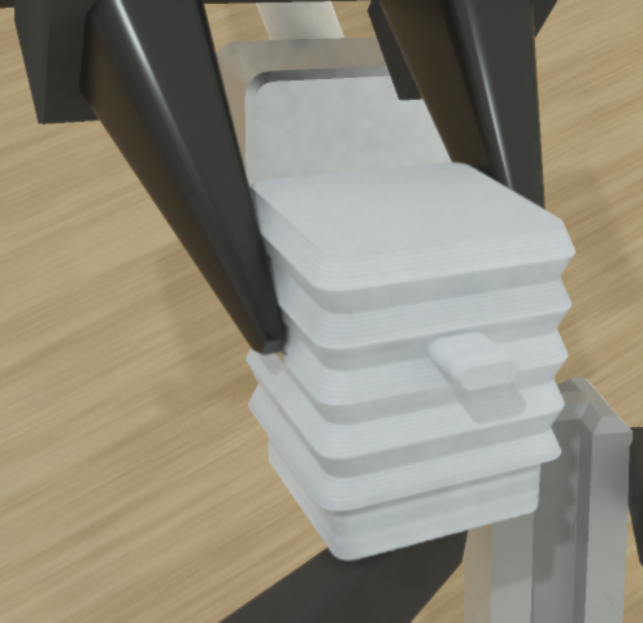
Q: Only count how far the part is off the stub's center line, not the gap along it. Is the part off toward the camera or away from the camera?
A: toward the camera

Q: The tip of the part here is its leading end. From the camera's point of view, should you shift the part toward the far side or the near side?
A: The far side

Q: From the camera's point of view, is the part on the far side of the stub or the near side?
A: The near side

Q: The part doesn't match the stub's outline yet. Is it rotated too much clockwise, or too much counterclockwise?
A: It's rotated too much counterclockwise.

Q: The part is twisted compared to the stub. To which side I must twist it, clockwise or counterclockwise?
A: Clockwise

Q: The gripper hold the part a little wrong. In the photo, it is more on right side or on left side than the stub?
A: Left side

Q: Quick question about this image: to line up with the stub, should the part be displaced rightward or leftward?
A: It should be displaced rightward.

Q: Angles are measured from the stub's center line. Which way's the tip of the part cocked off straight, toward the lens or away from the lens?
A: Away
